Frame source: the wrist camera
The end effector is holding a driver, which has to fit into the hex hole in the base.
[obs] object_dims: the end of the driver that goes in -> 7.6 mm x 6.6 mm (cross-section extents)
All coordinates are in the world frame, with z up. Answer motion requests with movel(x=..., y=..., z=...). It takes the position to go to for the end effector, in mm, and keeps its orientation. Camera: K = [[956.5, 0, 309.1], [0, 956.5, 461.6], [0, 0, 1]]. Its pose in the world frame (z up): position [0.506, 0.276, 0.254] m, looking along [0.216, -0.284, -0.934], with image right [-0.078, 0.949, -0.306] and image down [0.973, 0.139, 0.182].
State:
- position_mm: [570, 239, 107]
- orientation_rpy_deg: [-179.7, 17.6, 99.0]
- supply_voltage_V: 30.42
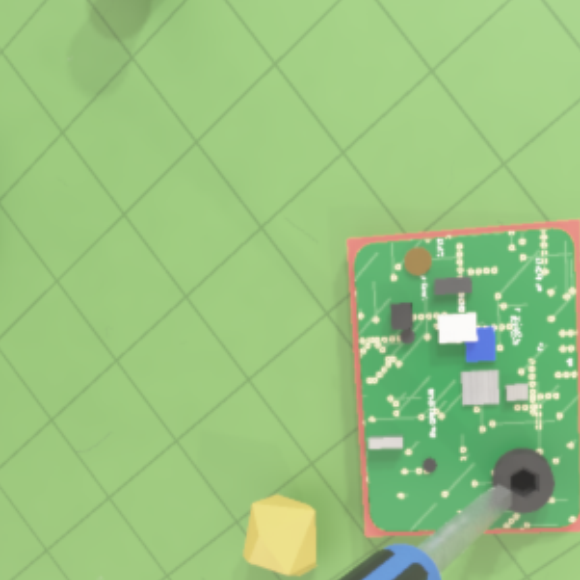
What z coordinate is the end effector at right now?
107 mm
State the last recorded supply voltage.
30.42 V
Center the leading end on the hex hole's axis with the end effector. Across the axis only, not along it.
movel(x=566, y=245, z=106)
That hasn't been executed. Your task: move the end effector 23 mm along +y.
movel(x=570, y=262, z=107)
